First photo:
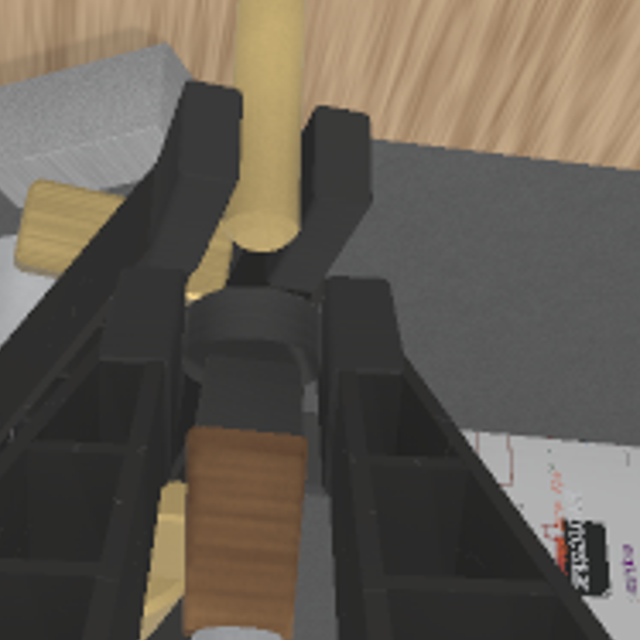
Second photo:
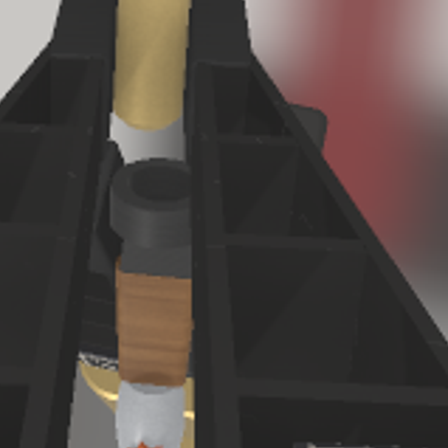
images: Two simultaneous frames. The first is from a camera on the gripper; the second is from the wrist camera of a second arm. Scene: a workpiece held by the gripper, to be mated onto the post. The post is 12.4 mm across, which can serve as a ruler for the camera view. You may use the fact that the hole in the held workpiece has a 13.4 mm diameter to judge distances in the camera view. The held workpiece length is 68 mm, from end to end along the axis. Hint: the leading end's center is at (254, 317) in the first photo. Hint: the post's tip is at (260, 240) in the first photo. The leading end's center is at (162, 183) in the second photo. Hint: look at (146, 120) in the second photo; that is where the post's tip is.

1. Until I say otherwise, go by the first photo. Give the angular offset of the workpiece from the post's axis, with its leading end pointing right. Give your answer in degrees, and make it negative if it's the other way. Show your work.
Leading end at (254, 317)
30 mm back along its center line: (244, 511)
If it were straight, that would be at (244, 514)
The difference has a component of 1.0 px left
At about 7.23 px/mm, that's 1.0 / 7.23 = 0.1 mm
Its tail end leans asin(0.1 / 30) = 0° that way
Final answer: 0

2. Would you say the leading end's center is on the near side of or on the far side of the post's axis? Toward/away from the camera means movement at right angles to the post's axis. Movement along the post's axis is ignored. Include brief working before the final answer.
Leading end at (254, 317), post at (260, 240)
Gap along the axis ≈ 19.9 mm
Pushed straight on, it lands at (259, 200)
Its miss has a component of 39.8 px to the near side
Scale that way ≈ 2.9 px/mm
Offset = 39.8 / 2.9 = 13.7 mm
Final answer: near side
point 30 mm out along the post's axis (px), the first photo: (253, 411)
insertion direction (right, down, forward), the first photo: [0.04, -0.91, 0.42]
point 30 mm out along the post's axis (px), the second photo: (138, 264)
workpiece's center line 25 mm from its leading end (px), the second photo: (156, 289)
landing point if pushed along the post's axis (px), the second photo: (168, 91)

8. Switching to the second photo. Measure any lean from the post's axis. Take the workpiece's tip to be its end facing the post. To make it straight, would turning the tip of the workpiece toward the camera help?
No

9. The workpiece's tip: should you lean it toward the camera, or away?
away
